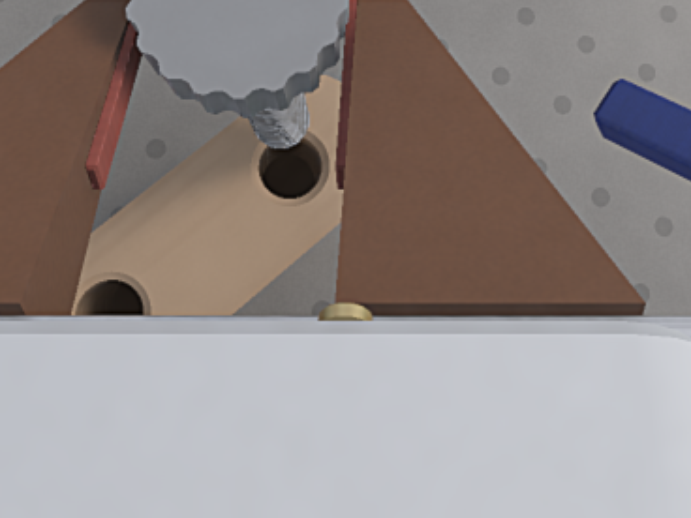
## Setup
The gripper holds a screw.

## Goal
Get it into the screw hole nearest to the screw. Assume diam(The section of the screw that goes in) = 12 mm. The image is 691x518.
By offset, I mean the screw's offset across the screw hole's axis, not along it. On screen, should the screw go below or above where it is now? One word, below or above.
below
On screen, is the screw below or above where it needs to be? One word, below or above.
above
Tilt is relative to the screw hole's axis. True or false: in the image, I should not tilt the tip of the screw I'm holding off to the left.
False
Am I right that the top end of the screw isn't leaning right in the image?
Yes
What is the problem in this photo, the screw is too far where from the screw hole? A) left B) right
A
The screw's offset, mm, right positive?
-2.3 mm
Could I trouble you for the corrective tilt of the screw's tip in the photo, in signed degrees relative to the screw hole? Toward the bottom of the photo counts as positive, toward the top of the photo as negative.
-5°
